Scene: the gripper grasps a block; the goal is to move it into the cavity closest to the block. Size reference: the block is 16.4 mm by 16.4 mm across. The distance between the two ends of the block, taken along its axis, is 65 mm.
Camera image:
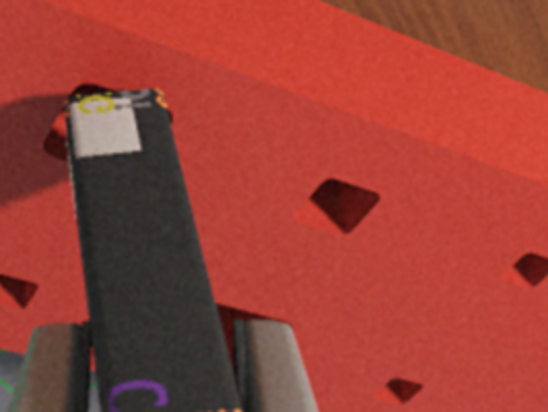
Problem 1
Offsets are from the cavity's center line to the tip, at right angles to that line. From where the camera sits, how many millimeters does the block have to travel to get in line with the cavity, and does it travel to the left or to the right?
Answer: 1 mm, to the left
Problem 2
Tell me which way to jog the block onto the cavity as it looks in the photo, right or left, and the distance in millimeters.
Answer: Left, 1 millimeter
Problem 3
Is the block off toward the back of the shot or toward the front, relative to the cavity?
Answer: Toward the front
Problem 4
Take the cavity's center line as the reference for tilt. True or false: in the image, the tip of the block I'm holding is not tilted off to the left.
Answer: False
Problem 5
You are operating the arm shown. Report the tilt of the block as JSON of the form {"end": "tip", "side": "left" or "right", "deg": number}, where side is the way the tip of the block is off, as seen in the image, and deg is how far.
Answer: {"end": "tip", "side": "left", "deg": 6}
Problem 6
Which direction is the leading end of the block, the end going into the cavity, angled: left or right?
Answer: left
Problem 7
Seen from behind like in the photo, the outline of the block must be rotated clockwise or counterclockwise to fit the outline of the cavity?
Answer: clockwise
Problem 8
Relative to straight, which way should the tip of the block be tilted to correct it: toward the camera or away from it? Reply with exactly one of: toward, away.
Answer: toward
